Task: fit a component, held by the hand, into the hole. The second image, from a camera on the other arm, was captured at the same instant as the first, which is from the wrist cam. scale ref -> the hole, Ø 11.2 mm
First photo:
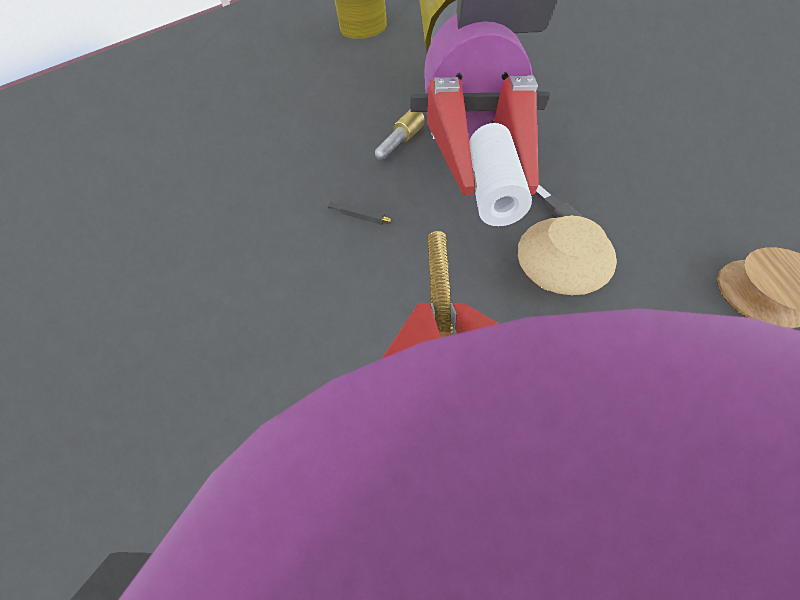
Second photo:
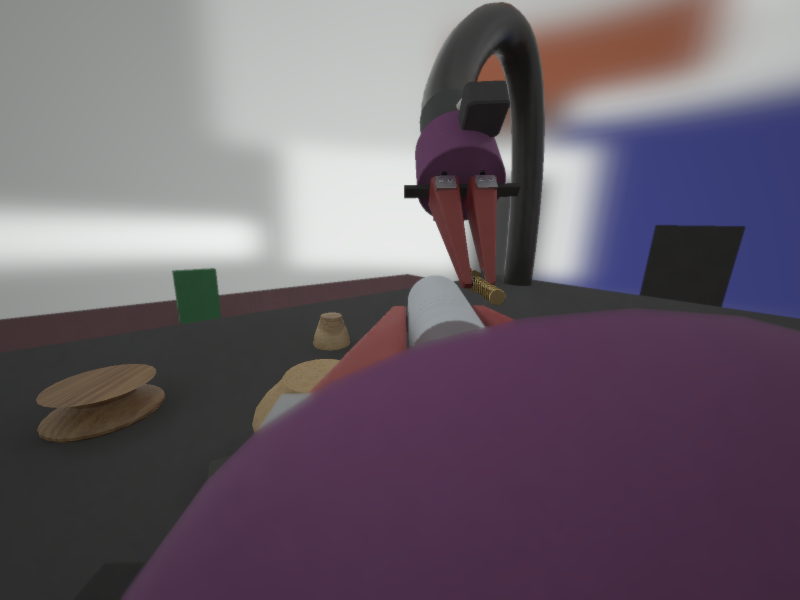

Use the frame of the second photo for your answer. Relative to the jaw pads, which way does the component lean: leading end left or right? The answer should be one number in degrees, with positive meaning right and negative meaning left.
0
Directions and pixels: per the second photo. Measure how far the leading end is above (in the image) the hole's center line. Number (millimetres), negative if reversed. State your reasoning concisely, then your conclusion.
Leading end at (497, 297), hole at (434, 301)
Gap along the axis ≈ 19.1 mm
Pushed straight in, it lands at (508, 308)
Its miss has a component of 5.9 px toward the bottom of the picture
Scale that way ≈ 1.83 px/mm
Offset = 5.9 / 1.83 = 3.2 mm
Final answer: -3.2
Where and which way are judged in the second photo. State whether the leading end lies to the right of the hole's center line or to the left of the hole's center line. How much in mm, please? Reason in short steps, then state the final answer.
Leading end at (497, 297), hole at (434, 301)
Gap along the axis ≈ 19.1 mm
Pushed straight in, it lands at (508, 308)
Its miss has a component of 73.8 px right
Scale that way ≈ 1.93 px/mm
Offset = 73.8 / 1.93 = 38.2 mm
Final answer: right, 38.2 mm
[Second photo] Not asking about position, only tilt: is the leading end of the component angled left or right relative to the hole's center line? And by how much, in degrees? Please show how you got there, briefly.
Leading end at (497, 297)
50 mm back along its center line: (476, 283)
If it were straight, that would be at (477, 278)
The difference has a component of 0.5 px left
At about 1.35 px/mm, that's 0.5 / 1.35 = 0.4 mm
Its back end leans asin(0.4 / 50) = 0° that way
Final answer: 0 deg
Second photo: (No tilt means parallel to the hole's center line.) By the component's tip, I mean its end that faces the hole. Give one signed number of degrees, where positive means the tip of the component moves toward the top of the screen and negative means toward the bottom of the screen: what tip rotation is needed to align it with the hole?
-5
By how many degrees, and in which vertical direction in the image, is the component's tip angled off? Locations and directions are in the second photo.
5° up
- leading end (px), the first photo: (437, 236)
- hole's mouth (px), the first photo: (504, 207)
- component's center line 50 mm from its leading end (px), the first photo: (441, 321)
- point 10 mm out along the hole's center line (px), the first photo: (507, 219)
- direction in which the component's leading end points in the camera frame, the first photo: [0.02, -0.88, 0.48]
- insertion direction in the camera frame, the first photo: [0.03, -0.84, 0.55]
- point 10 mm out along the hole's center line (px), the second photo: (433, 296)
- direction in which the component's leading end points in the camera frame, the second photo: [-0.01, 0.22, -0.98]
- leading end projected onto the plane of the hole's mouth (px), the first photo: (435, 212)
